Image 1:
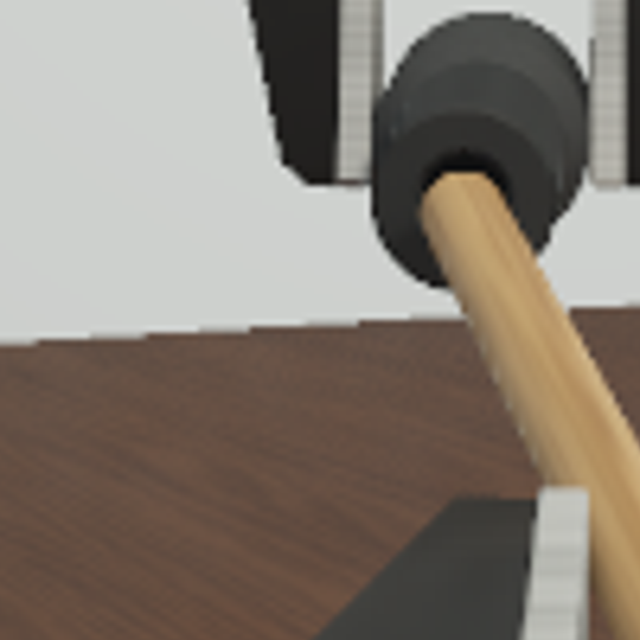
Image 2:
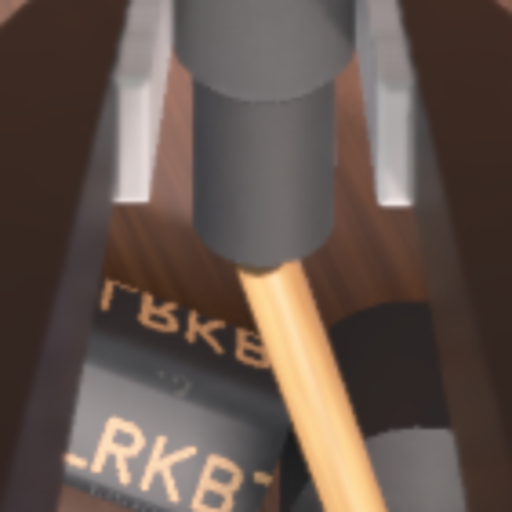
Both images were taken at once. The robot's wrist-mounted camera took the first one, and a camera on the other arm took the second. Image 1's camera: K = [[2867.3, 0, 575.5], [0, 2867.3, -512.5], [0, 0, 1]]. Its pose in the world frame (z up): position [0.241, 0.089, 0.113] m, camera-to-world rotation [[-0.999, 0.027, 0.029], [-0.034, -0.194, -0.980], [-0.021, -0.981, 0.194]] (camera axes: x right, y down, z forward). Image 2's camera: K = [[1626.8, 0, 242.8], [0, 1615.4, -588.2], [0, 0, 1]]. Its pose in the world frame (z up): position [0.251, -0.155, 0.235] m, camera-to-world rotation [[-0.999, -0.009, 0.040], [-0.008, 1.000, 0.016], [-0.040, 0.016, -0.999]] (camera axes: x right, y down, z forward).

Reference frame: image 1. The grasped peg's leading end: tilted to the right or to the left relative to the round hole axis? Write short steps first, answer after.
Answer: Leading end at x=461, y=211
30 mm back along its center line: x=581, y=446
If it were straight, that would be at x=418, y=356
The difference has a component of 161.4 px to the right
At about 20.51 px/mm, that's 161.4 / 20.51 = 7.9 mm
Its back end leans asin(7.9 / 30) = 15° that way, so its leading end points to the left
So: left

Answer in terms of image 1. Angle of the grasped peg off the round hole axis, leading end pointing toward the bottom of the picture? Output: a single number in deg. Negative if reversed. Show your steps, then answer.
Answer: Leading end at x=461, y=211
30 mm back along its center line: x=581, y=446
If it were straight, that would be at x=418, y=356
The difference has a component of 97.0 px toward the bottom of the picture
At about 20.64 px/mm, that's 97.0 / 20.64 = 4.7 mm
Its back end leans asin(4.7 / 30) = 9° that way, so its leading end points toward the top of the picture
So: -9

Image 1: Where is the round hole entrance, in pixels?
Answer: x=463, y=200

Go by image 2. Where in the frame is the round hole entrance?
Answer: x=263, y=219

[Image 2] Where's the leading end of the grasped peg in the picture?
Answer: x=263, y=250

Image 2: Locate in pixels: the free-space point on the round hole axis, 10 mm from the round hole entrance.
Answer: x=262, y=327

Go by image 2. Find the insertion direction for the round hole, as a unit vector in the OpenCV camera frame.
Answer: [0.00, -0.98, -0.19]

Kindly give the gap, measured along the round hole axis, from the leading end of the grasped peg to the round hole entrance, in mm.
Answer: 2.8 mm

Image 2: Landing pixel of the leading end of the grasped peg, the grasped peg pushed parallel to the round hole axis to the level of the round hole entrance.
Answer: x=263, y=219

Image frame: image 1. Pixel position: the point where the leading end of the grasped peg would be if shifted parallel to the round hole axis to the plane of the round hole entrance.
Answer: x=464, y=200

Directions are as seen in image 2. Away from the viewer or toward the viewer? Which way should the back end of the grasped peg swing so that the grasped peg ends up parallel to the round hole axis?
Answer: toward

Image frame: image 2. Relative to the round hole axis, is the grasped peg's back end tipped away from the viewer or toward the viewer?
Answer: away
